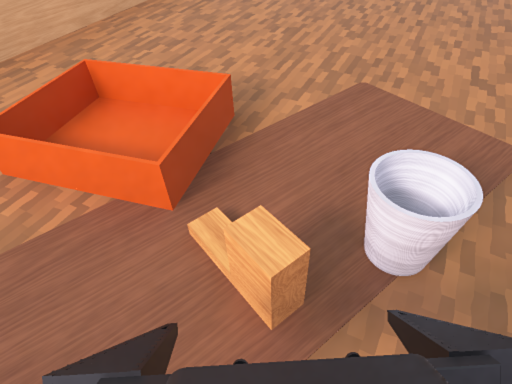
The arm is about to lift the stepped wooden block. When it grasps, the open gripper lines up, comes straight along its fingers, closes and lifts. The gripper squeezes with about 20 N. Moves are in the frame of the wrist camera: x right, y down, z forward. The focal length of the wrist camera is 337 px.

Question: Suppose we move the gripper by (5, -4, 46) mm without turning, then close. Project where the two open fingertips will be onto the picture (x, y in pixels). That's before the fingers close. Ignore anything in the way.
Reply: (203, 291) and (365, 281)

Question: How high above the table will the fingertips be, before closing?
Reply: 46 mm

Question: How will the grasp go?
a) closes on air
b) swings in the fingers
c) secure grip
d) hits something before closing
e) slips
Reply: e

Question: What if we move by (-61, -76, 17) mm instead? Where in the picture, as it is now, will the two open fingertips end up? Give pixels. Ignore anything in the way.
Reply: (67, 168) and (257, 157)

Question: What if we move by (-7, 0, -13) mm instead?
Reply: (155, 340) and (383, 327)
